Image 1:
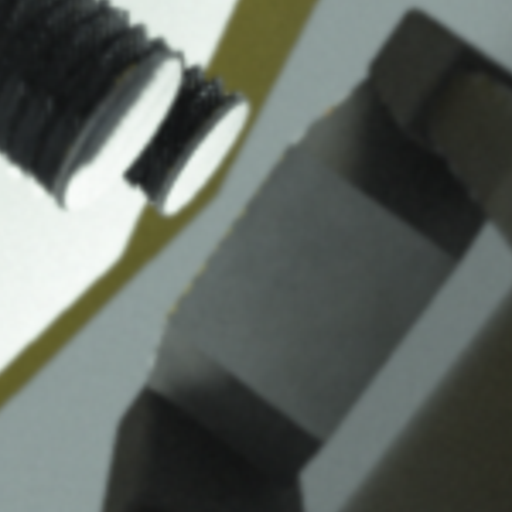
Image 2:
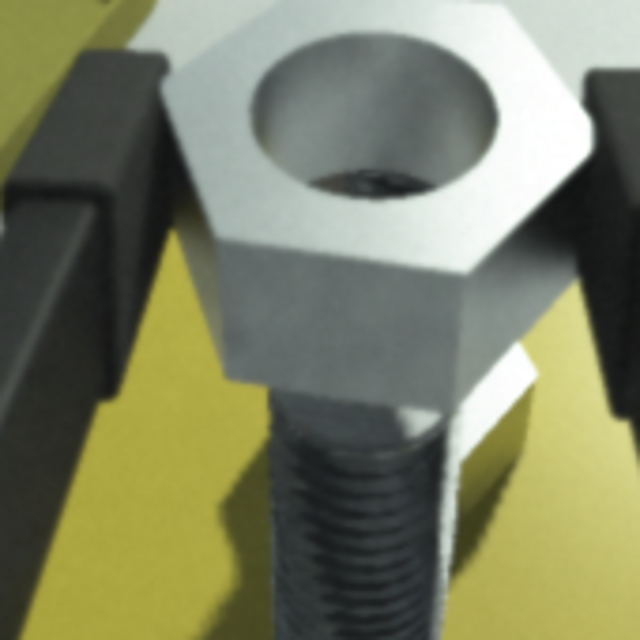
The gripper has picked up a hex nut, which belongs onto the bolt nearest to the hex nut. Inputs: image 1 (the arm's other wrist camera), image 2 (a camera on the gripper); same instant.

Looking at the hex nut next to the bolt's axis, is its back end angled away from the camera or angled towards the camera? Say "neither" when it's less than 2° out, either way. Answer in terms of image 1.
neither
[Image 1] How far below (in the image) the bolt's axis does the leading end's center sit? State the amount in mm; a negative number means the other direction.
0
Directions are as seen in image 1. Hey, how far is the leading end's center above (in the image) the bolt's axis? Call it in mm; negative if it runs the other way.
0
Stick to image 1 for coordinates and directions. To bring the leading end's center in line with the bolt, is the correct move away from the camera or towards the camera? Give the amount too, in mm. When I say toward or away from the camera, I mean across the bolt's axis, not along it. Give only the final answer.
0 mm
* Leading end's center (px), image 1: [254, 230]
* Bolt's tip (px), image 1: [125, 135]
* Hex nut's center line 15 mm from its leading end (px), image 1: [360, 308]
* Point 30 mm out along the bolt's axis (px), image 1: [330, 287]
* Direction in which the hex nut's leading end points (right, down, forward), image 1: [-0.79, -0.59, 0.16]
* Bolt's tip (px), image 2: [367, 364]
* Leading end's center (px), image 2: [370, 251]
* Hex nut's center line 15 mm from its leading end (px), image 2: [373, 149]
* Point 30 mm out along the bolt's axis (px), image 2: [373, 178]
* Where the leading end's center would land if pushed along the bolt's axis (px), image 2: [366, 364]
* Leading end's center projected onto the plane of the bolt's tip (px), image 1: [125, 135]
